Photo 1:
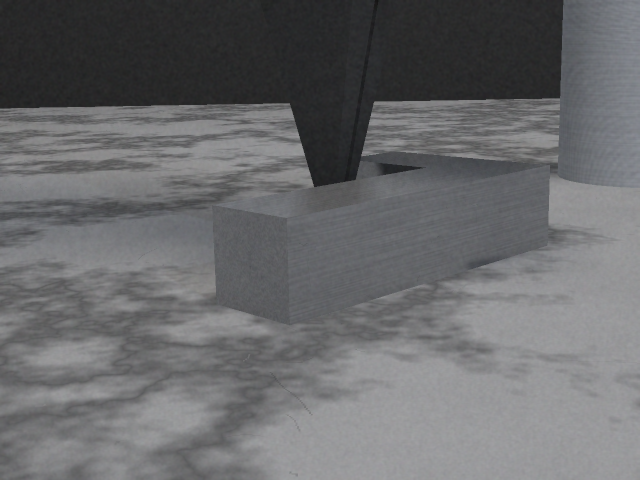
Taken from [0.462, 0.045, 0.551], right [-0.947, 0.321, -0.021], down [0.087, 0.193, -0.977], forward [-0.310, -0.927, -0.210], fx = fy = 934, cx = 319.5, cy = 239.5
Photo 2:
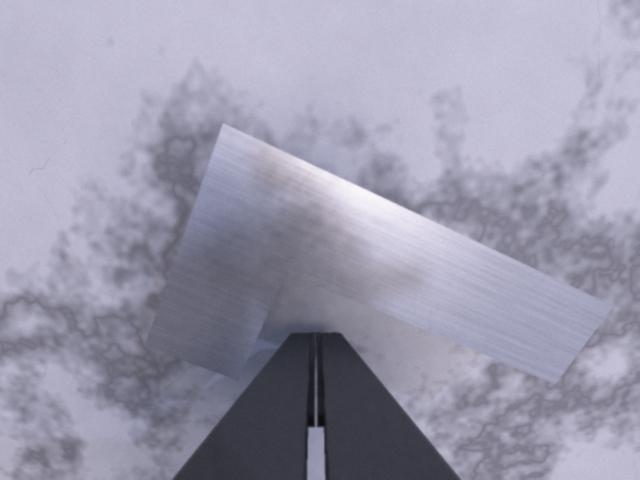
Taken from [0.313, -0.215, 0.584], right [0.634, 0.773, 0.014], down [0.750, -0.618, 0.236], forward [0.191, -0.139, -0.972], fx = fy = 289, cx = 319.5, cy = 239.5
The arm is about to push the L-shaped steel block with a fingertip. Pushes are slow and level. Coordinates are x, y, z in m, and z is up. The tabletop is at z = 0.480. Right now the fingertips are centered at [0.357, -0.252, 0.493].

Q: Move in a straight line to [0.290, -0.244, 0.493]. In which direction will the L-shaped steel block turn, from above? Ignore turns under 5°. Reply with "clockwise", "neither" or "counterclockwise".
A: clockwise
